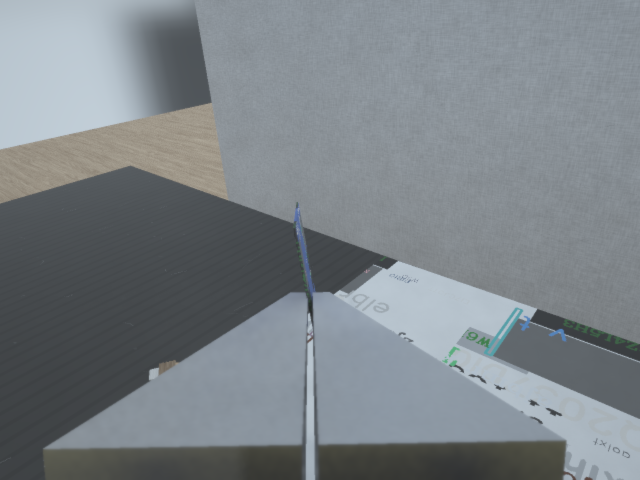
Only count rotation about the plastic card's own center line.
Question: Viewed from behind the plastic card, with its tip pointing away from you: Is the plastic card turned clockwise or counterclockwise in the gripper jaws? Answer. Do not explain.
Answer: Counterclockwise
